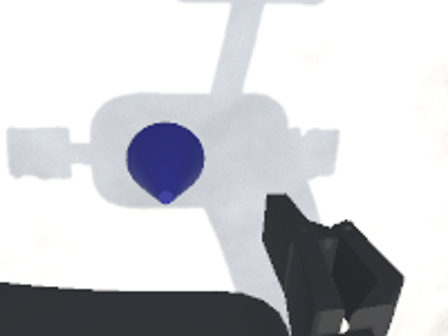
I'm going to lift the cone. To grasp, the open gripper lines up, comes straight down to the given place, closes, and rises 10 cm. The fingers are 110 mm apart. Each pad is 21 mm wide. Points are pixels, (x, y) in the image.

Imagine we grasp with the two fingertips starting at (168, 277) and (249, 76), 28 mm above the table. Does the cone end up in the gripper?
No.
